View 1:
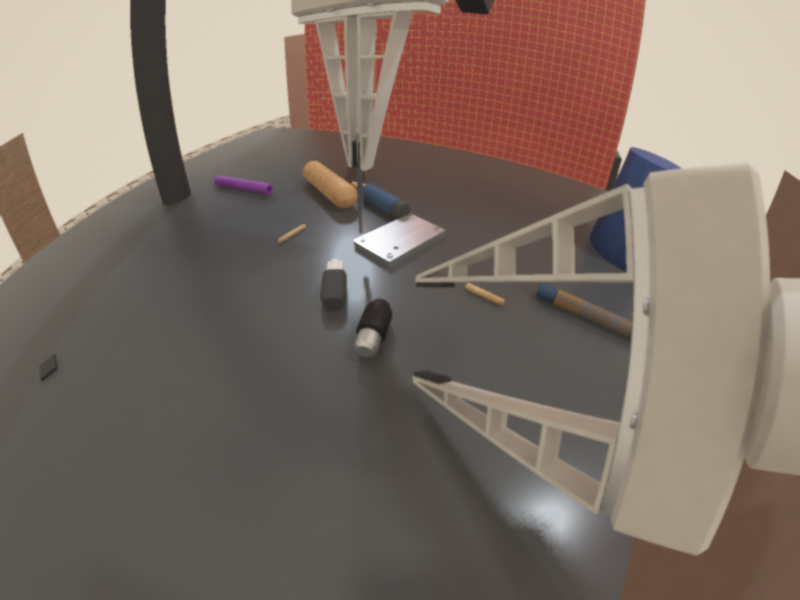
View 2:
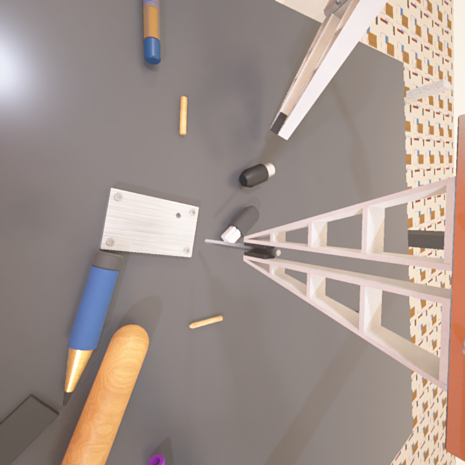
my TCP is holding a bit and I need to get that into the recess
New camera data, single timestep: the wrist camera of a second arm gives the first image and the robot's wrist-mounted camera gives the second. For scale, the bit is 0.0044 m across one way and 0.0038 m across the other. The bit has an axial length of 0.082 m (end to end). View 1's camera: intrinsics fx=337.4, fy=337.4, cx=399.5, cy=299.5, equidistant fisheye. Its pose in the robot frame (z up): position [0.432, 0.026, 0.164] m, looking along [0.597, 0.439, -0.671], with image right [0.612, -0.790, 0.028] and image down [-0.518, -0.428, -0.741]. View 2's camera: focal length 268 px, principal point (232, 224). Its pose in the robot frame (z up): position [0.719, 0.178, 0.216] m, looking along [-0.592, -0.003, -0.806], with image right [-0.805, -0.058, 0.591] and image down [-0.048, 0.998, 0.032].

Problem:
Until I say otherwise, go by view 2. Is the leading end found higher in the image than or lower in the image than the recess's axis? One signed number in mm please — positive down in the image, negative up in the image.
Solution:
+19.5
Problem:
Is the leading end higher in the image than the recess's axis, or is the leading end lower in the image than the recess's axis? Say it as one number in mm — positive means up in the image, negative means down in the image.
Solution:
-19.5
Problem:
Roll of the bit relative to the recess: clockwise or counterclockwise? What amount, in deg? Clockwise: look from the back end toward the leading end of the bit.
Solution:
Can't tell exactly from this view: somewhere between 10° clockwise and 39° counterclockwise. I'd look again from closer, or from another side.
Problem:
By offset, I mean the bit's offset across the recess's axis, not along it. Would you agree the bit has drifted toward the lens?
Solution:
No
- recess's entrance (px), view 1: (395, 247)
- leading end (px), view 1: (361, 232)
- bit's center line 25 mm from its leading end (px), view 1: (360, 205)
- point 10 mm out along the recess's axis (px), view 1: (396, 237)
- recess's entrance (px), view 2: (178, 215)
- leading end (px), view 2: (206, 241)
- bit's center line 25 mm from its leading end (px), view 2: (223, 244)
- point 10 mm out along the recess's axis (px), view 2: (183, 215)
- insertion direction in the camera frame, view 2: [-0.59, -0.03, 0.81]
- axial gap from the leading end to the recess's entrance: 16.2 mm
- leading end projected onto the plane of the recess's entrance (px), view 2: (197, 239)
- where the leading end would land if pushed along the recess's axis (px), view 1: (362, 249)
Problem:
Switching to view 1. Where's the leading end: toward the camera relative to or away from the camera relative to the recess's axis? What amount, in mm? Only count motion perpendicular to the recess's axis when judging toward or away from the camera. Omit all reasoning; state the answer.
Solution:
1.3 mm toward
